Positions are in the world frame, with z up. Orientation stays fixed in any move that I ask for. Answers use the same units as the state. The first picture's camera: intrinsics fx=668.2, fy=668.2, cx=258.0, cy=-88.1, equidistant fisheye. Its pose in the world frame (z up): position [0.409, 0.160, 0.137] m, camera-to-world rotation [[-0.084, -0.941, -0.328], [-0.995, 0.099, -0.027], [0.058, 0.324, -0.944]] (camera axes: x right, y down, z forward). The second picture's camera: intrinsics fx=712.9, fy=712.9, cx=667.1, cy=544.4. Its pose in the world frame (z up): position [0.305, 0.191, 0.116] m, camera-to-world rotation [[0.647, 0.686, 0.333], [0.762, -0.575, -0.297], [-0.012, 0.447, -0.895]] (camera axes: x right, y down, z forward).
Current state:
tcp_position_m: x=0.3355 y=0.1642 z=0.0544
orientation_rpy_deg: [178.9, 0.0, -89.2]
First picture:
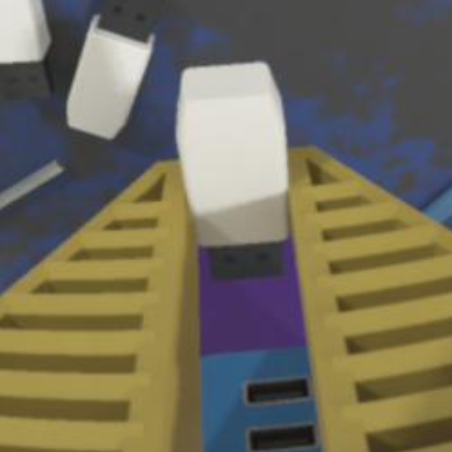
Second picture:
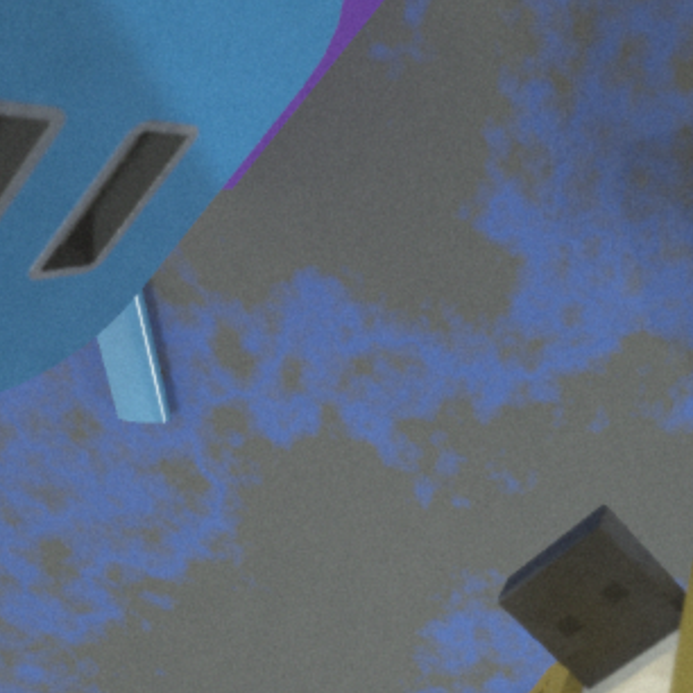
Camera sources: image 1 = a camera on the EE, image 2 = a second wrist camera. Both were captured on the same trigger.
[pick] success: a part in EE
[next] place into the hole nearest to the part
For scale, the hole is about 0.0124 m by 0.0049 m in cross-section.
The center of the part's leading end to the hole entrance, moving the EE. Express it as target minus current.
x=-0.0375 y=-0.0023 z=0.0033

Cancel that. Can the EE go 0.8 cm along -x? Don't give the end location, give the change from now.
x=-0.0080 y=0.0000 z=0.0000

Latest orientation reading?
[178.9, 0.0, -89.2]
